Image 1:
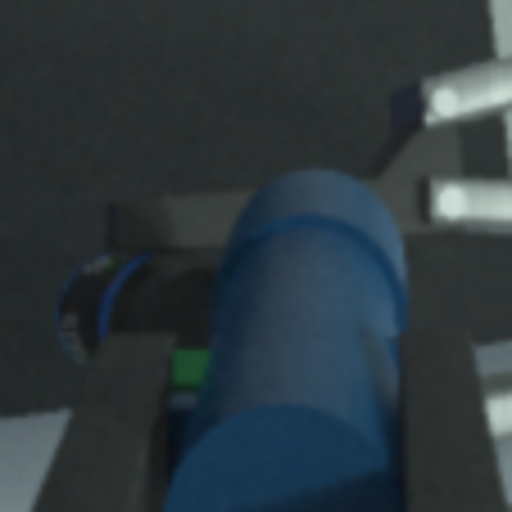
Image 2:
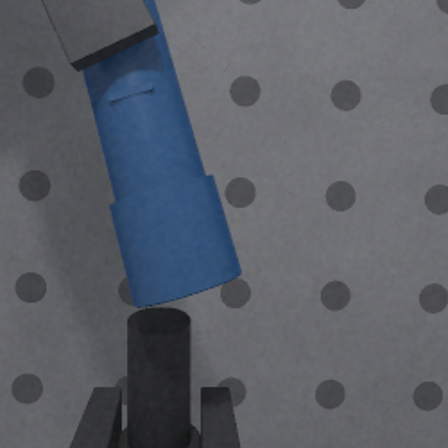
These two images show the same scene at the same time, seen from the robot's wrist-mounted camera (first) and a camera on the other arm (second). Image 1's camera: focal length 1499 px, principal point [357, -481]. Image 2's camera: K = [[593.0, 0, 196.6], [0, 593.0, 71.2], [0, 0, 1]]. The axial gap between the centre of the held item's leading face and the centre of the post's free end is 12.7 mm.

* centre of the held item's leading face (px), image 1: [314, 263]
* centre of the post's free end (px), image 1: [203, 327]
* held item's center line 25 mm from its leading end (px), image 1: [307, 328]
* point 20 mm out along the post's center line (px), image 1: [228, 331]
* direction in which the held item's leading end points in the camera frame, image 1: [0.01, 0.18, 0.98]
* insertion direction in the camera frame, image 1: [-0.25, 0.44, 0.86]
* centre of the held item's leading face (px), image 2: [188, 289]
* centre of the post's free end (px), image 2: [158, 320]
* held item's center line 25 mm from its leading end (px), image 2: [158, 178]
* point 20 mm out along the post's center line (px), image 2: [158, 237]
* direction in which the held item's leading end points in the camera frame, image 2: [0.28, 0.93, -0.24]
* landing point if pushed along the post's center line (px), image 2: [188, 347]
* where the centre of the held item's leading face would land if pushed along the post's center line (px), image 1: [294, 264]
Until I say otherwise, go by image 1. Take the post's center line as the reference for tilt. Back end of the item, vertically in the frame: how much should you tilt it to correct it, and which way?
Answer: 17.0°, up
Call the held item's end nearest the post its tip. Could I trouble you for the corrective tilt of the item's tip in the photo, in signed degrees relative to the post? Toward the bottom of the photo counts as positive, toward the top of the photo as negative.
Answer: +17.0°
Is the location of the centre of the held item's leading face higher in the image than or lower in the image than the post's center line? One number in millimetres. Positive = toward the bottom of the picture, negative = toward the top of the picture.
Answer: -8.0
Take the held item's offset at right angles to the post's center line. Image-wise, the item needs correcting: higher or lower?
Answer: Lower
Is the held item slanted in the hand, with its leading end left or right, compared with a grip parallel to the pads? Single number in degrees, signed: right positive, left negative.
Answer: 0.0
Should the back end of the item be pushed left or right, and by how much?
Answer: Right, 14.2°
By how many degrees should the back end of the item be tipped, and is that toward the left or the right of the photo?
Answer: 14.2°, toward the right.
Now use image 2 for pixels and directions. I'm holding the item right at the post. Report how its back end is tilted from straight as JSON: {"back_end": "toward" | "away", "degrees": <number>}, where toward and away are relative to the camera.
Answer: {"back_end": "away", "degrees": 16.3}
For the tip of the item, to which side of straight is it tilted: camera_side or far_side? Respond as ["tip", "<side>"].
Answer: ["tip", "camera_side"]
